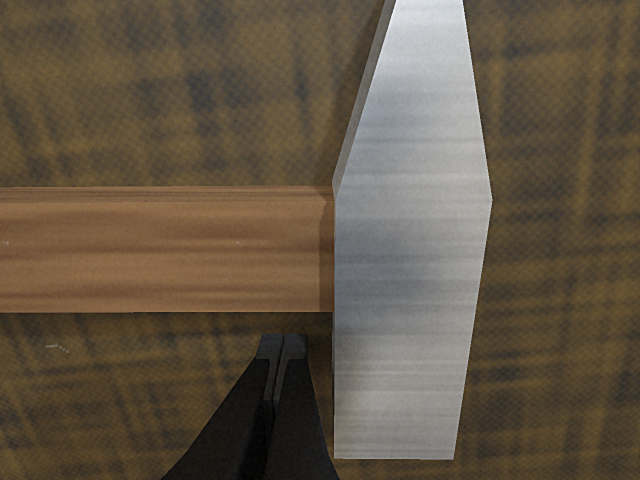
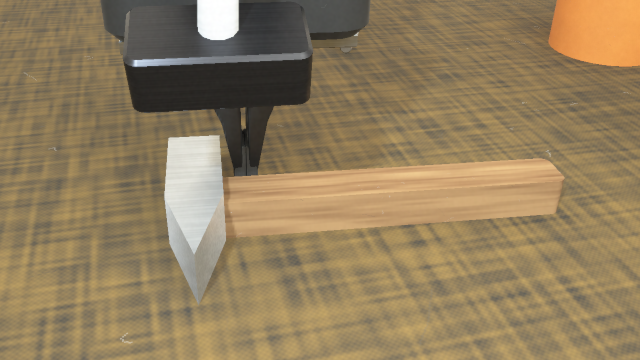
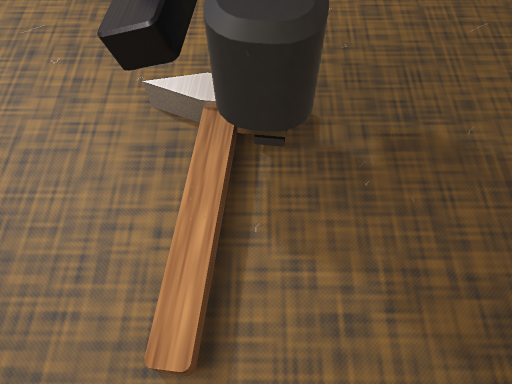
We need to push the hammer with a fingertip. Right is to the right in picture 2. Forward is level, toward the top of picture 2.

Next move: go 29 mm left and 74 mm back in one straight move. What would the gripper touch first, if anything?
The hammer
